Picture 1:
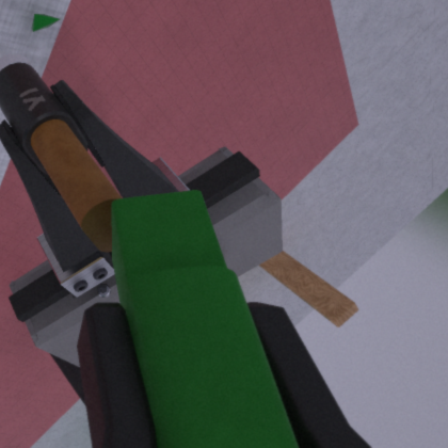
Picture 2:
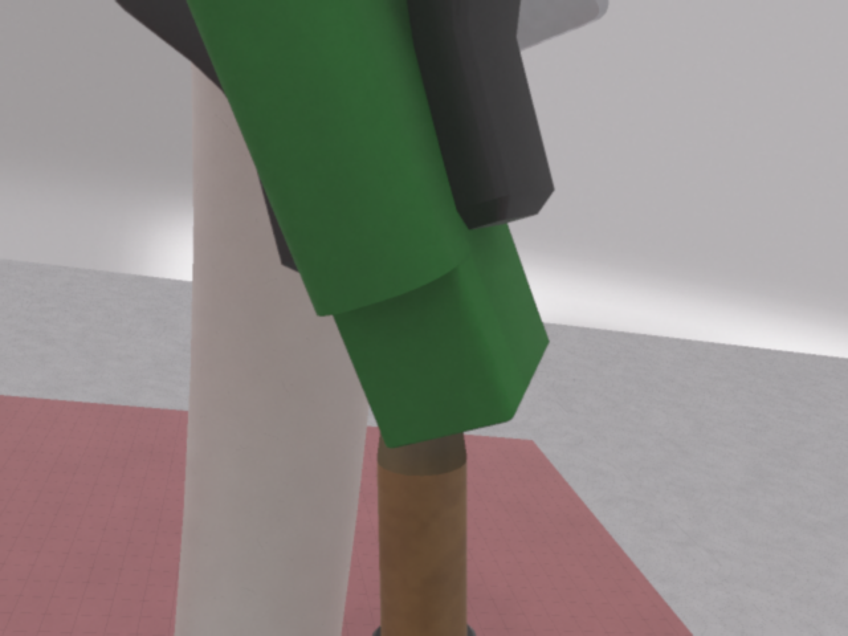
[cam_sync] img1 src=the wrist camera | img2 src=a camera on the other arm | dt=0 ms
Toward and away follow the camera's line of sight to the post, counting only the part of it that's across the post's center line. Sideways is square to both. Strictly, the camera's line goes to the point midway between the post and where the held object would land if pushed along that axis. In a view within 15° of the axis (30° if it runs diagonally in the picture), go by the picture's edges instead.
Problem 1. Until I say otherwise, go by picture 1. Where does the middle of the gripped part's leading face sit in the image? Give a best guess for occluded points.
[151, 228]

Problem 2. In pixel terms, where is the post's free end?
[111, 227]

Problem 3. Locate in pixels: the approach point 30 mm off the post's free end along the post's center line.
[210, 373]

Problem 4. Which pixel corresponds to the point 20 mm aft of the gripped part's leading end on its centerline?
[178, 339]

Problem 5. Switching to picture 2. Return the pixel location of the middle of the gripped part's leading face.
[474, 392]

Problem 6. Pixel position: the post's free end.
[421, 443]

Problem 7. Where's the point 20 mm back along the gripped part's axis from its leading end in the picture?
[409, 221]

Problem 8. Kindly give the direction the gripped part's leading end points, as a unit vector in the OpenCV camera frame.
[0.35, 0.91, 0.21]

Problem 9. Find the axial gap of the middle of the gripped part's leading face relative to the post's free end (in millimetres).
5

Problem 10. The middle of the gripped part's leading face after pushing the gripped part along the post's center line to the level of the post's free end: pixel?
[474, 439]

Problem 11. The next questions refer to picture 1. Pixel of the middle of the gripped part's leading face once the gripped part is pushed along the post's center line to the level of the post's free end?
[135, 207]

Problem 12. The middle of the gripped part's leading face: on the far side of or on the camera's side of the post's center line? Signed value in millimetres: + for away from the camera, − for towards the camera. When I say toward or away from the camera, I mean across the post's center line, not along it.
-1

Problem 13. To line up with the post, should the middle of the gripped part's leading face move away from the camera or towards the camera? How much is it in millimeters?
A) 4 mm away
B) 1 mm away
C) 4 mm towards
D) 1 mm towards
B

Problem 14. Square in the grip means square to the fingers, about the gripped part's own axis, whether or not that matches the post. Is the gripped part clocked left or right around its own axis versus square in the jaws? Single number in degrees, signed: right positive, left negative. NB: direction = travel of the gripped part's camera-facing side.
-12

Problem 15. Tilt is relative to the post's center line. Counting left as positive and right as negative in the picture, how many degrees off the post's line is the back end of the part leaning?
20°

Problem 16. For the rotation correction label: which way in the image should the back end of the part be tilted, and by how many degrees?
Right, 20°

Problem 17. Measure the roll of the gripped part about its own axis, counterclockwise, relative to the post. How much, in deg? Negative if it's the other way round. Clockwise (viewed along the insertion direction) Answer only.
-19

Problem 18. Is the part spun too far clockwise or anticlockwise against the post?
clockwise

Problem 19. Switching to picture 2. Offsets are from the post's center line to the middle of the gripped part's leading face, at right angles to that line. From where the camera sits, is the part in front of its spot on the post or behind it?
behind

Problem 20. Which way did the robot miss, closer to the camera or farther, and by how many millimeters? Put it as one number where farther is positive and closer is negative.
+1 mm

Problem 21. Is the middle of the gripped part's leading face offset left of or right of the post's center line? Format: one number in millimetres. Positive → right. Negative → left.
6

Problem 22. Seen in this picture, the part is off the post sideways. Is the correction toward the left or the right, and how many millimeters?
Toward the left, 6 mm
